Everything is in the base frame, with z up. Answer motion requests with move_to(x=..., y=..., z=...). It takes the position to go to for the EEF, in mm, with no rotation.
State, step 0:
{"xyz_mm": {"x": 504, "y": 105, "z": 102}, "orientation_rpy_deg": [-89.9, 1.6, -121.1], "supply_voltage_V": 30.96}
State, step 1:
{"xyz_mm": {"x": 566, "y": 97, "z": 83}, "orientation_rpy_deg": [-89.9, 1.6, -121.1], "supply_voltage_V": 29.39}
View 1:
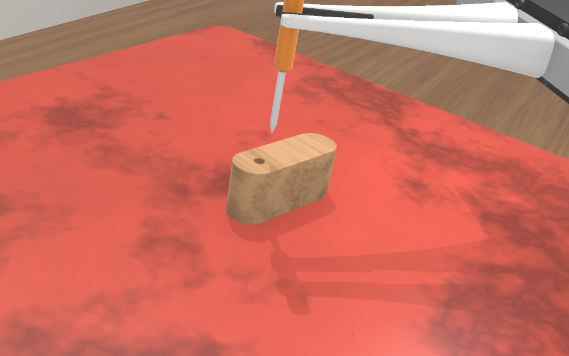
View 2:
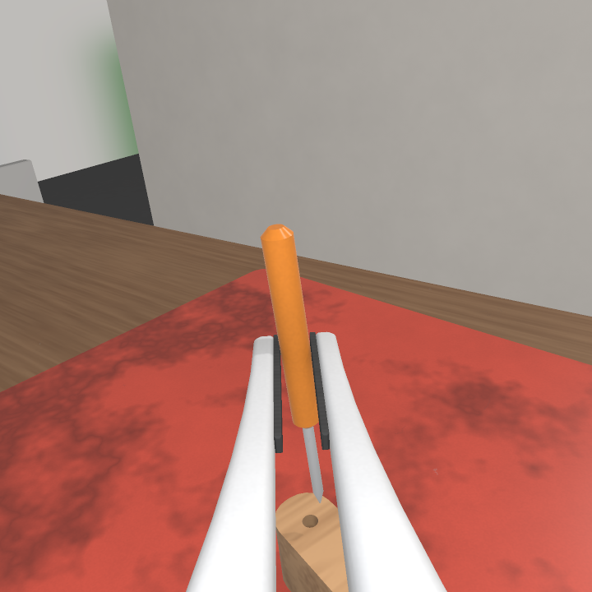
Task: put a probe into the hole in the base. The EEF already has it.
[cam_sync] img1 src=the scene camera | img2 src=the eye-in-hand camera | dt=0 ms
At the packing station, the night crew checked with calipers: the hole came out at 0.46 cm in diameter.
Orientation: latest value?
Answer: [-89.9, 1.6, -121.1]

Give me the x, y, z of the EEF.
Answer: {"x": 566, "y": 97, "z": 83}

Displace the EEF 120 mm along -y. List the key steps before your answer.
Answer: Now at {"x": 566, "y": 97, "z": 83}
Move by {"x": 0, "y": -120, "z": 0}
x: 566 + 0 = 566
y: 97 - 120 = -23
z: 83 + 0 = 83
Answer: move_to(x=566, y=-23, z=83)
